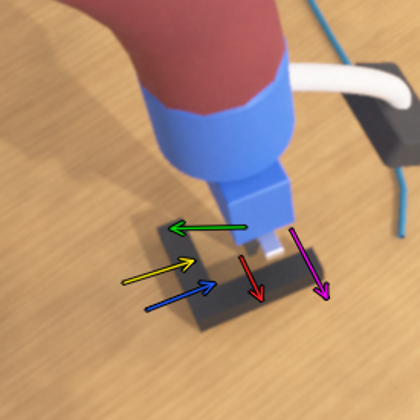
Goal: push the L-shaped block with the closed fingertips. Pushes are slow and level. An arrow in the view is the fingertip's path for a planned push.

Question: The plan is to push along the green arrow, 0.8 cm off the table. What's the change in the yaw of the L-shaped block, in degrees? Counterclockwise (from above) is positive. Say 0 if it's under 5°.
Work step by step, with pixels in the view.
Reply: The push goes from (245, 227) to (171, 228).
In the view, it goes mostly left.
The center of mass is at (228, 278).
The push's line passes above the center of mass.
Pushing left, above the center of mass, turns it counterclockwise.
Answer: 11
